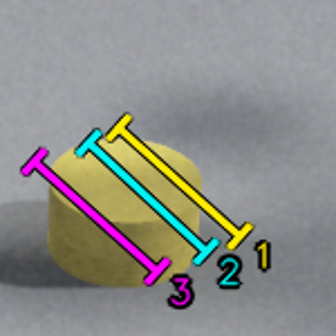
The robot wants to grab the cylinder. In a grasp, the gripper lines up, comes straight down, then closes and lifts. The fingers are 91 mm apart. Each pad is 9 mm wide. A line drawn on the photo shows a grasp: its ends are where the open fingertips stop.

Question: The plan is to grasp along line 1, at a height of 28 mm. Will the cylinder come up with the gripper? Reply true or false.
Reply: false
